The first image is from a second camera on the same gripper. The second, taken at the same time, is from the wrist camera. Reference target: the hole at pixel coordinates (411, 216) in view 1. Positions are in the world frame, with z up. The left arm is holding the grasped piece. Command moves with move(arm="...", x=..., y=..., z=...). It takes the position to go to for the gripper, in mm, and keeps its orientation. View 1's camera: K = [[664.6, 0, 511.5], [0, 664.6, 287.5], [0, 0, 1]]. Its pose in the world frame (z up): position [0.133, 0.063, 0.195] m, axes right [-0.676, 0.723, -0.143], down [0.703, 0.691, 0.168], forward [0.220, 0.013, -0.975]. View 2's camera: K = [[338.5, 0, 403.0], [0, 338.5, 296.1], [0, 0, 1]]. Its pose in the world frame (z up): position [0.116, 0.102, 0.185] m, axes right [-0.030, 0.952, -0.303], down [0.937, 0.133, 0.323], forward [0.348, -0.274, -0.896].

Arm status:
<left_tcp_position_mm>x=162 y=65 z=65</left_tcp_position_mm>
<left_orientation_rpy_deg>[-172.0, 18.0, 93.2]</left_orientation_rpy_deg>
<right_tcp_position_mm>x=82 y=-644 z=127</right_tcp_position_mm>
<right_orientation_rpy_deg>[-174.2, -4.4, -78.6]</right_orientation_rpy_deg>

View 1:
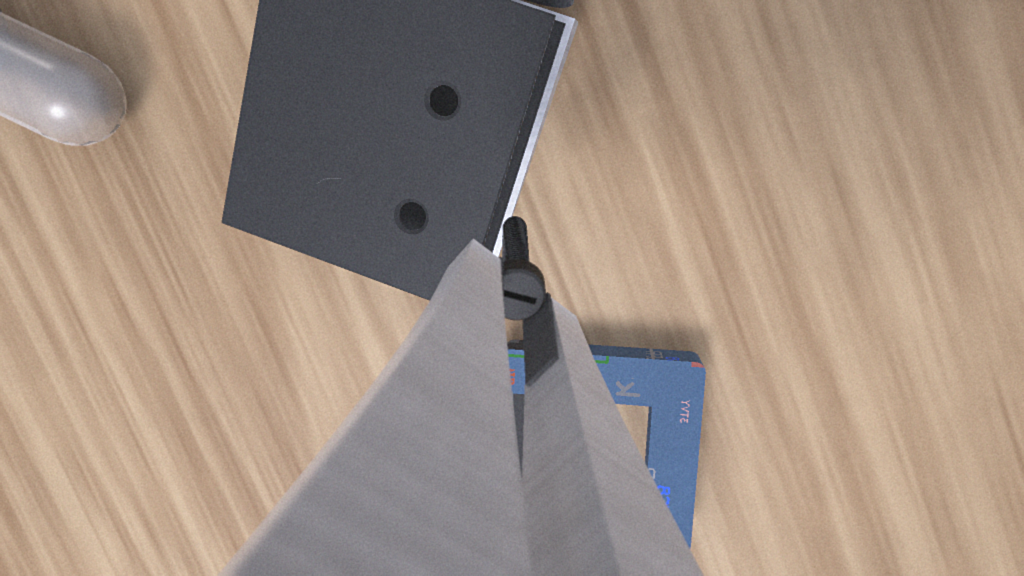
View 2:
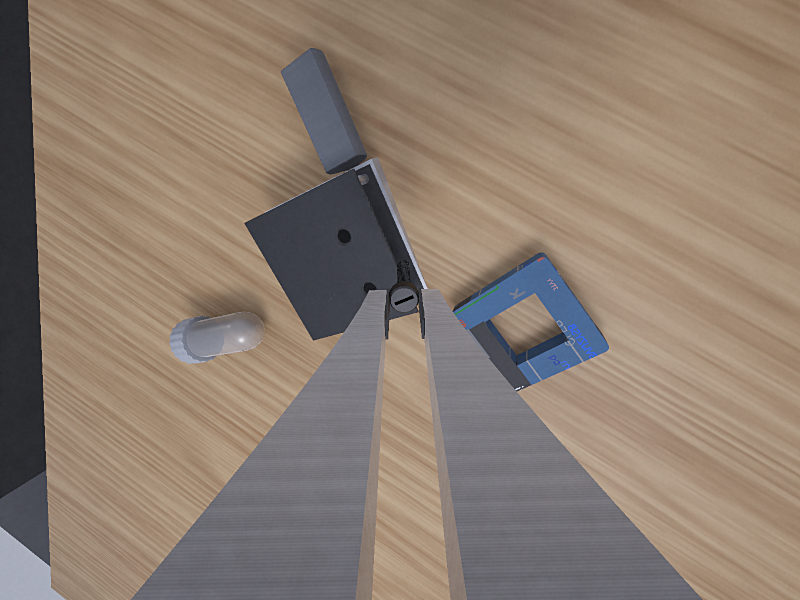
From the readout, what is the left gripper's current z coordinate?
65
